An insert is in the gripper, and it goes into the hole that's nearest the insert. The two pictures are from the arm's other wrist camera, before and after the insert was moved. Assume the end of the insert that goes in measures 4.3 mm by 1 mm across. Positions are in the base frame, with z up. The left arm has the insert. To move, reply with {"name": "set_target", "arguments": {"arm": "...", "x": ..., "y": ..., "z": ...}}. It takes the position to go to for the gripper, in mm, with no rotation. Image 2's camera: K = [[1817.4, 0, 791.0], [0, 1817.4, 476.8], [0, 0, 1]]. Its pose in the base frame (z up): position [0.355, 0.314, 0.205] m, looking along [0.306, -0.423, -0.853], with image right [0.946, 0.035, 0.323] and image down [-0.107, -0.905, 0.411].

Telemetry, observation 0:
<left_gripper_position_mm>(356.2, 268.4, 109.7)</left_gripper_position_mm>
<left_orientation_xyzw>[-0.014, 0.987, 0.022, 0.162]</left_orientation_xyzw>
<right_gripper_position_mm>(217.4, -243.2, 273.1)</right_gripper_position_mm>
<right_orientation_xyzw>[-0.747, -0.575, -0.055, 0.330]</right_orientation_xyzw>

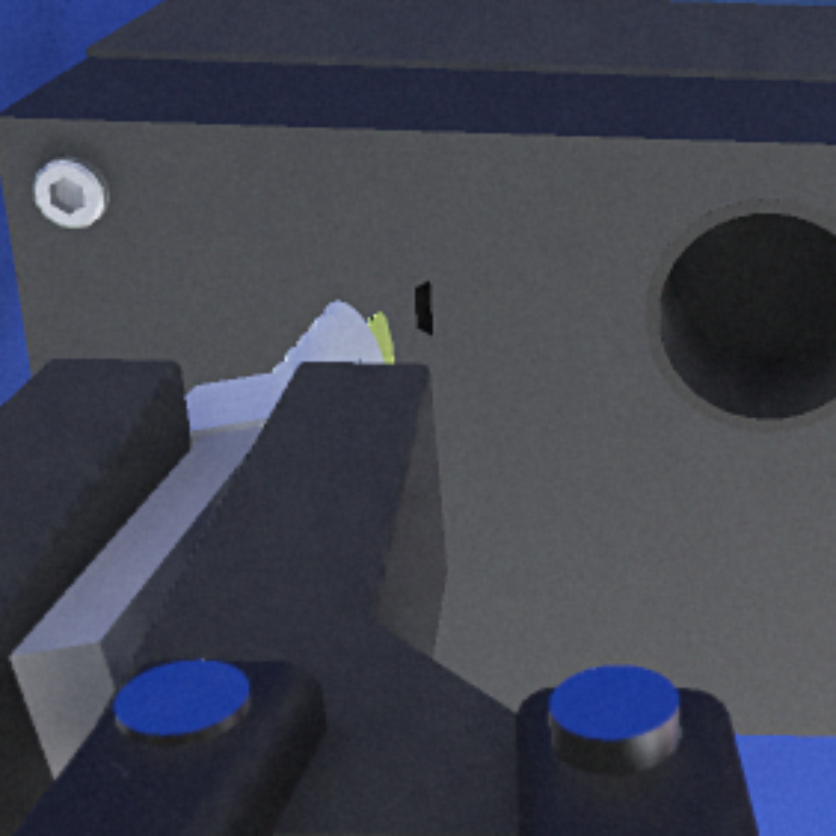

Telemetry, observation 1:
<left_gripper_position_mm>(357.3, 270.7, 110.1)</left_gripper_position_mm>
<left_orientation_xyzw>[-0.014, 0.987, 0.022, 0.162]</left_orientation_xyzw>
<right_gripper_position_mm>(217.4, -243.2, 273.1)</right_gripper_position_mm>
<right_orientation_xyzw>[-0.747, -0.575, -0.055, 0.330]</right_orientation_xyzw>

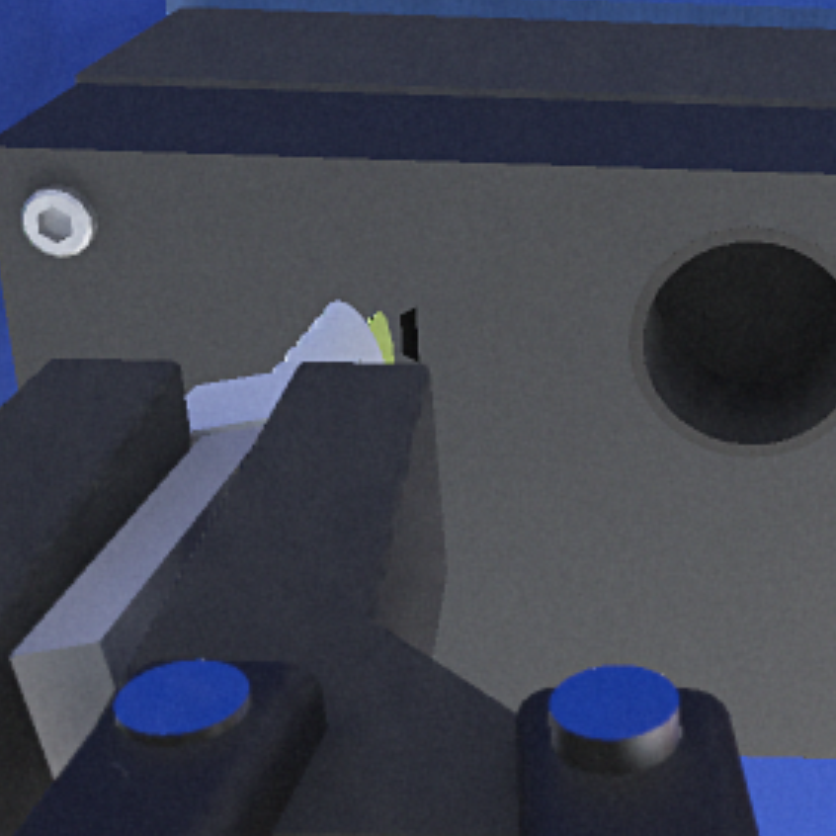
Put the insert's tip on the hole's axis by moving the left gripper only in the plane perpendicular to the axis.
{"name": "set_target", "arguments": {"arm": "left", "x": 356.6, "y": 266.0, "z": 109.9}}

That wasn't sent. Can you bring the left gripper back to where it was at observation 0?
{"name": "set_target", "arguments": {"arm": "left", "x": 356.2, "y": 268.4, "z": 109.7}}

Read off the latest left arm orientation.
[-0.014, 0.987, 0.022, 0.162]

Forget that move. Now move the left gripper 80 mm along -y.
{"name": "set_target", "arguments": {"arm": "left", "x": 357.3, "y": 190.7, "z": 110.1}}
